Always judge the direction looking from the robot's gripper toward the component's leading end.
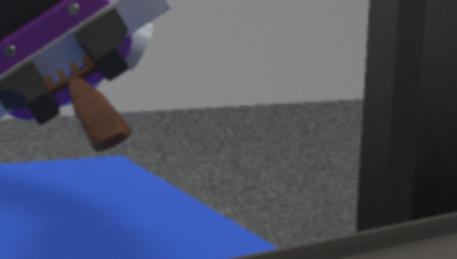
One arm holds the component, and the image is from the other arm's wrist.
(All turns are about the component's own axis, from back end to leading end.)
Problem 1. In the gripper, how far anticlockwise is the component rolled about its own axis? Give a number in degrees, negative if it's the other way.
5
